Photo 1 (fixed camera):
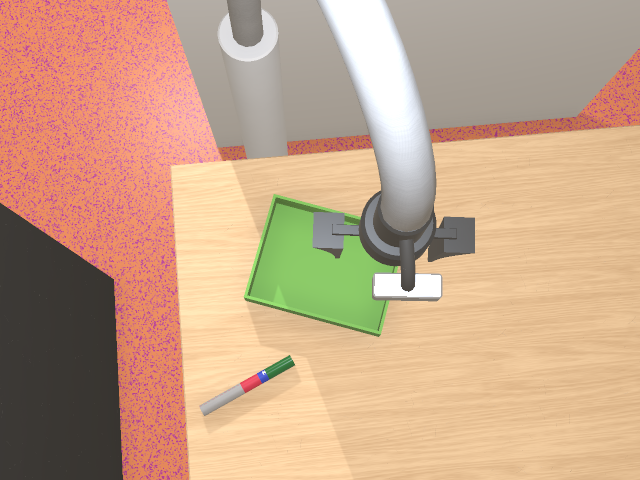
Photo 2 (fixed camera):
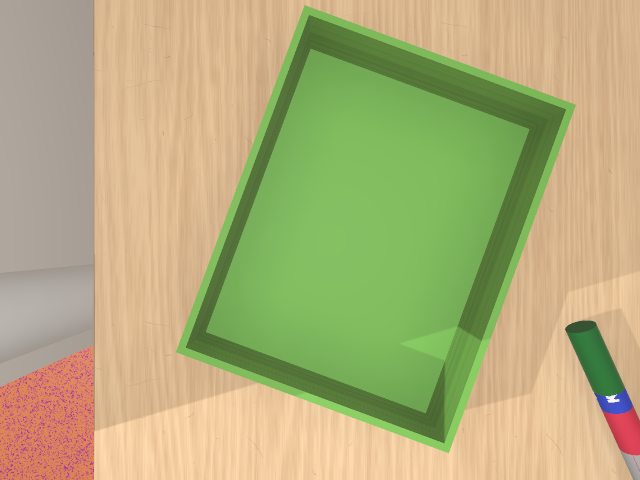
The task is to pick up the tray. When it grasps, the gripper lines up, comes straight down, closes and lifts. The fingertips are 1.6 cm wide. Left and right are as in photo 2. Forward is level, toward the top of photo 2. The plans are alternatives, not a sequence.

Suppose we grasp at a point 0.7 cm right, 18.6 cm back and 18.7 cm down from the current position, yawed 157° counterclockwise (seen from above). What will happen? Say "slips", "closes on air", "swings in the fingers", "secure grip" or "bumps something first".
bumps something first

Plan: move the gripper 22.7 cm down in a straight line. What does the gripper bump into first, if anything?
The tray

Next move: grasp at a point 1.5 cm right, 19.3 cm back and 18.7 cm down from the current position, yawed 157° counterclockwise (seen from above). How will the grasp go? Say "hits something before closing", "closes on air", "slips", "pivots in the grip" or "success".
closes on air

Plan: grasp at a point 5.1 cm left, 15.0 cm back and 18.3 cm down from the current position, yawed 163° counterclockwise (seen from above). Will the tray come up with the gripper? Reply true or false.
true

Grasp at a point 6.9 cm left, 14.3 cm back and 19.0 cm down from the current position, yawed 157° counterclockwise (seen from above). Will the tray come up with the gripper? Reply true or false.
true

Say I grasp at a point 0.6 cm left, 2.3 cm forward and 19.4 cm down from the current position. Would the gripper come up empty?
No.

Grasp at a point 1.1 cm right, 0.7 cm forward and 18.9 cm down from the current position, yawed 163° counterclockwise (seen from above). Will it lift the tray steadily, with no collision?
Yes.

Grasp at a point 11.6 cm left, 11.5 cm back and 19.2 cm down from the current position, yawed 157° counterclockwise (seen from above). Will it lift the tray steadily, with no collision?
Yes.

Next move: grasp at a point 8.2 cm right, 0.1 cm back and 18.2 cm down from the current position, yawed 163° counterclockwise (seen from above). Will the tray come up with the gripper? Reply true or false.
false

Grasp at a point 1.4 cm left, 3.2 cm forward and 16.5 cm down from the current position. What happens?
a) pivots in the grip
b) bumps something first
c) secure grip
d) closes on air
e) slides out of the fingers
d

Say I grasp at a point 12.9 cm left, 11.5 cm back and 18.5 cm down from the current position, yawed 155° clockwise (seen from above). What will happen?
A finger catches its edge, and pushes it aside.
